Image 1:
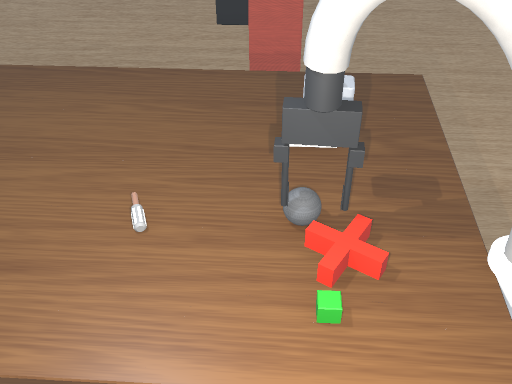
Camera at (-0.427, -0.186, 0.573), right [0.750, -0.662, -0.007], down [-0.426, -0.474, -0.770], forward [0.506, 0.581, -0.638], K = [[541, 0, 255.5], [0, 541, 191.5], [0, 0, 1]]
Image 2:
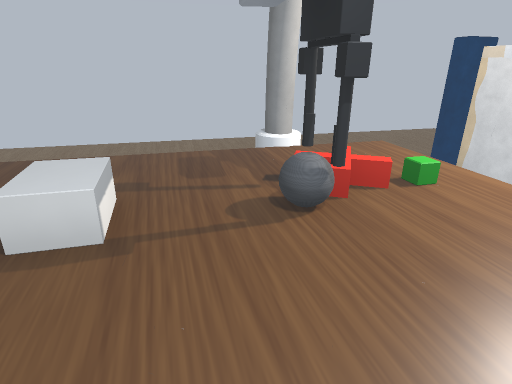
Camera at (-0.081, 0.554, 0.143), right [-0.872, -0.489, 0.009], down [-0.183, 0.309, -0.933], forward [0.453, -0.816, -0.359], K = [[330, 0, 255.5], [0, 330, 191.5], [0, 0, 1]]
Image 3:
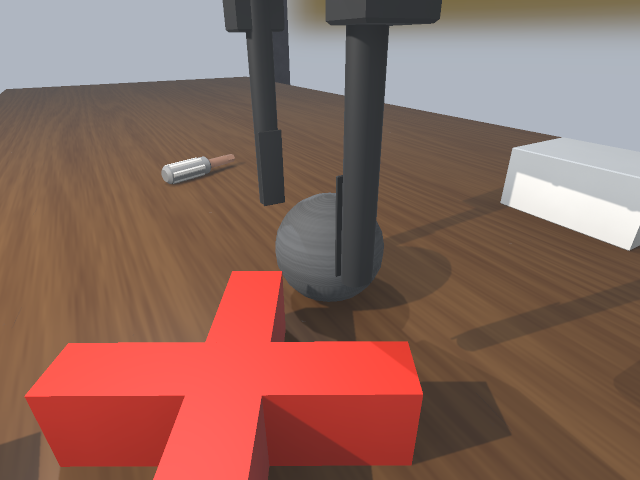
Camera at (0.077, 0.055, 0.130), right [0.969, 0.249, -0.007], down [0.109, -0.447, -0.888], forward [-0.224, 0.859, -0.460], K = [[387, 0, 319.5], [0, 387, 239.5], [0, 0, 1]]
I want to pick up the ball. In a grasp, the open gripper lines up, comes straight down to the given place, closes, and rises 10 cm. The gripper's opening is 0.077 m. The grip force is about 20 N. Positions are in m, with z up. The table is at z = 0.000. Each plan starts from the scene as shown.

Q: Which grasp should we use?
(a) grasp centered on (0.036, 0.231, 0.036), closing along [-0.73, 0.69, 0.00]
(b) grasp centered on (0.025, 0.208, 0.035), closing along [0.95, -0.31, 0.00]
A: (a)

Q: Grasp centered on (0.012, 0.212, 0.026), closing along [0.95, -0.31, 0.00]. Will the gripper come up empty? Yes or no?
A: Yes

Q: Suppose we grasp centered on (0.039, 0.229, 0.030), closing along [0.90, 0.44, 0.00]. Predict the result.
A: It's held firmly, and lifts cleanly.
